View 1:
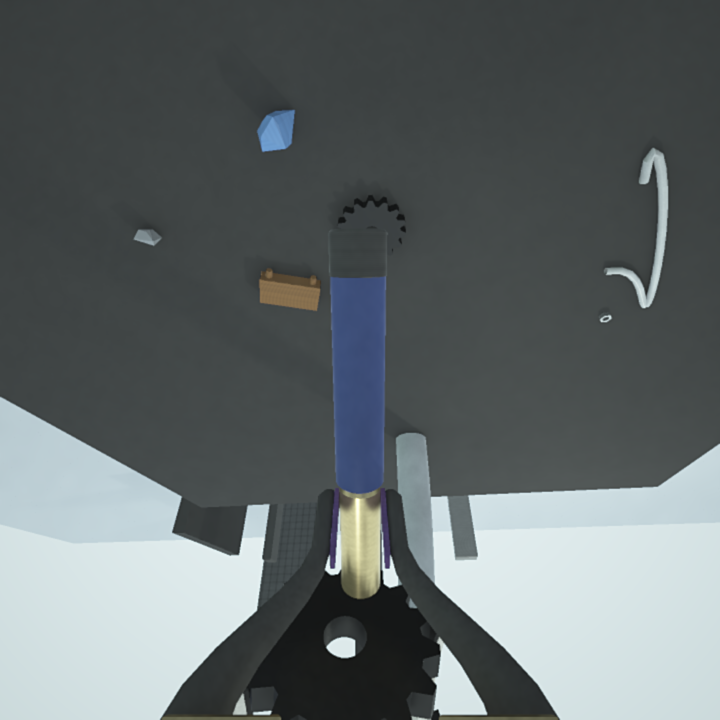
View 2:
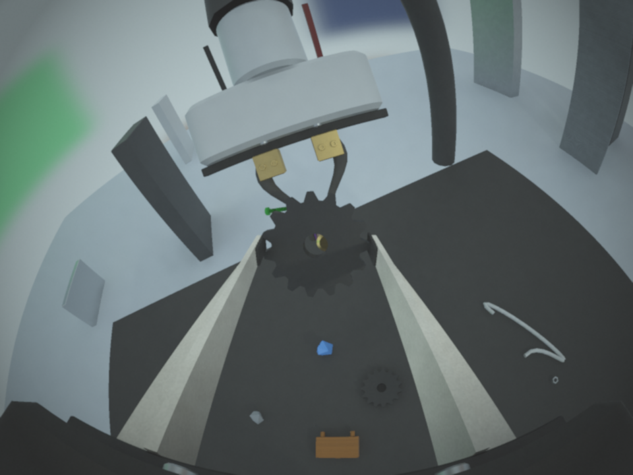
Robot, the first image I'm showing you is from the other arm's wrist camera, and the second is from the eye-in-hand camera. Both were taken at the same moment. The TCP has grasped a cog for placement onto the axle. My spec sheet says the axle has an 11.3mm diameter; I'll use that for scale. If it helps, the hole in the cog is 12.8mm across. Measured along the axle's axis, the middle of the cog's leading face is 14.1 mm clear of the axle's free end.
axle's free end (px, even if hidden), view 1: x=360, y=586
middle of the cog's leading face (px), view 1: x=345, y=635
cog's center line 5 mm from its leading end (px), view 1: x=344, y=648
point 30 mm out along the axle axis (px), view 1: x=361, y=661
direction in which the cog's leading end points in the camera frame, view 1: [0.04, -0.97, -0.25]
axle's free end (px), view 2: x=326, y=242
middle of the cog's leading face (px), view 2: x=316, y=243
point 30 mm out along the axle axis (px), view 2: x=328, y=254
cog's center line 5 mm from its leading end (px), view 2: x=315, y=244
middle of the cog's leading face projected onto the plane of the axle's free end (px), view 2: x=316, y=238
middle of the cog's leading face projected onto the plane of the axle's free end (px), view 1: x=344, y=598
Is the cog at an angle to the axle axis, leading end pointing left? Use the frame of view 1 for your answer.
no
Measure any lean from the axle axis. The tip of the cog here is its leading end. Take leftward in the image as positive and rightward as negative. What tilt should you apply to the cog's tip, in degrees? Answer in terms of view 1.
3°
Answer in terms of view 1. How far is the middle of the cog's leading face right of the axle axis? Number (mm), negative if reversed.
-5
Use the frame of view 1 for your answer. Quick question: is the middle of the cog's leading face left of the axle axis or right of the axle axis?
left
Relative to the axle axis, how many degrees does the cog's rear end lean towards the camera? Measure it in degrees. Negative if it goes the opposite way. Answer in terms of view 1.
1
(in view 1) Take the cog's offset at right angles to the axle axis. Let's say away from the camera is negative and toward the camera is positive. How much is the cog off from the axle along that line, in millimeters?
+4 mm
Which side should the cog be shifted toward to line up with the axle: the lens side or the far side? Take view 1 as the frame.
the far side
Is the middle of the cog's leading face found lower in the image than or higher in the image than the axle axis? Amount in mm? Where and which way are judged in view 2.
higher, 2 mm
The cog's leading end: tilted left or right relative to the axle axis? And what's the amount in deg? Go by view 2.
right, 3°
